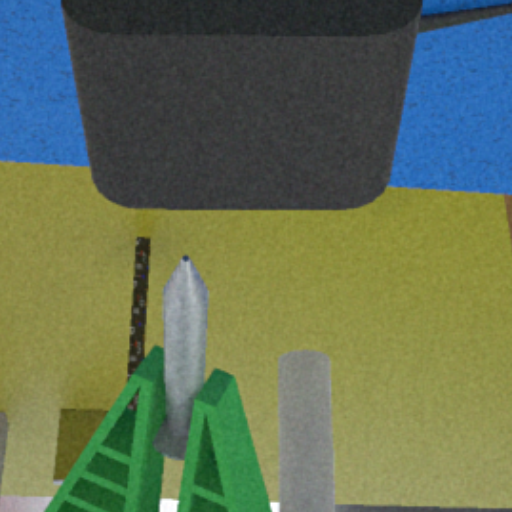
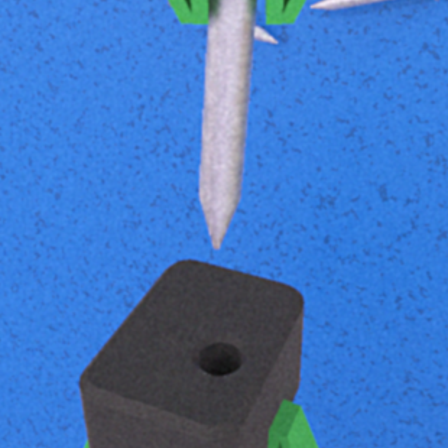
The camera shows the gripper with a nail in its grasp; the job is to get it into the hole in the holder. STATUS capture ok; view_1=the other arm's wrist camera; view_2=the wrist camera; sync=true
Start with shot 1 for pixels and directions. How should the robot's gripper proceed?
Swing the nail's rear end 2° right and 4° toward the camera, pivoting on its tip. Move the nail 1.1 mm right and 2.1 mm away from the camera. Then push it straight in.
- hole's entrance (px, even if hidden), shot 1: [186, 103]
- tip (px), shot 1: [185, 258]
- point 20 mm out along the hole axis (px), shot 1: [193, 228]
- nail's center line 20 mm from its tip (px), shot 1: [185, 338]
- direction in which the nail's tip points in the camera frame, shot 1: [0.06, -0.60, -0.80]
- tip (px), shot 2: [216, 247]
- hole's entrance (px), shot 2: [220, 355]
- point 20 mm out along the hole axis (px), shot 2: [217, 252]
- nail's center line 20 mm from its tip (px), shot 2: [225, 114]
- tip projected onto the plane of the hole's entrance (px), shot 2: [219, 366]
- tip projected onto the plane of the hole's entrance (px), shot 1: [176, 120]
